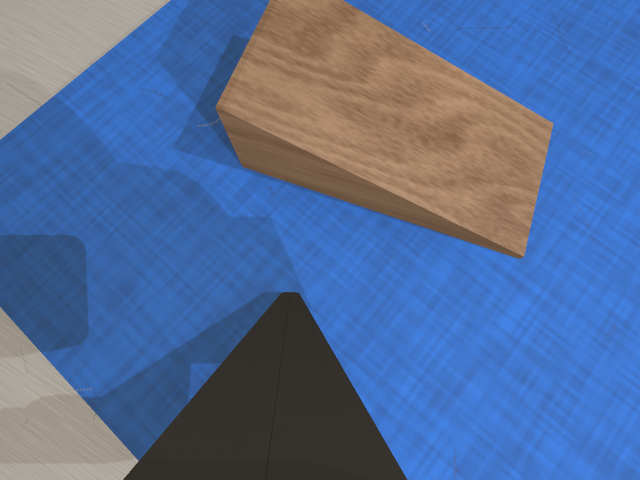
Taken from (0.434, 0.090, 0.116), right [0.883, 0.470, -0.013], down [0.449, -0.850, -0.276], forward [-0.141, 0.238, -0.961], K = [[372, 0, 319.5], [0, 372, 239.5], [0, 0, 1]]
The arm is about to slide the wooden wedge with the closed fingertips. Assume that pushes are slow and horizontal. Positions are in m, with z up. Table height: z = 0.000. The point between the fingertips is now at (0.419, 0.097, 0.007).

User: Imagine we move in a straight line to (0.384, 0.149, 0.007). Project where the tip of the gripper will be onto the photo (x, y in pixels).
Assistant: (277, 115)

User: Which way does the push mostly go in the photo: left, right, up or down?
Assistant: up

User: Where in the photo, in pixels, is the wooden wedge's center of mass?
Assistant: (363, 116)

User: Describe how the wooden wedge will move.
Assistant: It slides, and turns clockwise by about 25° (seen from above).

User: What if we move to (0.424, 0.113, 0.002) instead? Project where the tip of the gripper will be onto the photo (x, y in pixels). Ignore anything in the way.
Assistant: (330, 264)

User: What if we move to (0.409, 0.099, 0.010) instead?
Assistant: (263, 274)

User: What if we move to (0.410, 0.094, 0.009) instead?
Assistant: (257, 293)

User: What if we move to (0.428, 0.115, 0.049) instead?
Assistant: (358, 211)

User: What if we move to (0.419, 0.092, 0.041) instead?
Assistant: (264, 299)
